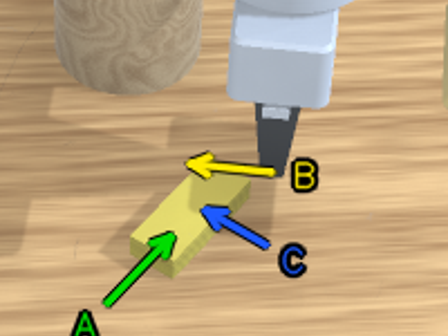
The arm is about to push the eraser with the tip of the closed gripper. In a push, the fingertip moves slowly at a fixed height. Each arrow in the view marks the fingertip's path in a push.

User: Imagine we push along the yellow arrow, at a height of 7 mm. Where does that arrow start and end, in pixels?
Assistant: From (271, 172) to (191, 163)

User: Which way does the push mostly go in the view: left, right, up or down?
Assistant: left

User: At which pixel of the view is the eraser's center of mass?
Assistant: (190, 216)

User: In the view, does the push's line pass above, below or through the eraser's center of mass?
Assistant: Above it

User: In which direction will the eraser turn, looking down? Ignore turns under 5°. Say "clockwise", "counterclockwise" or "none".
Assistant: counterclockwise
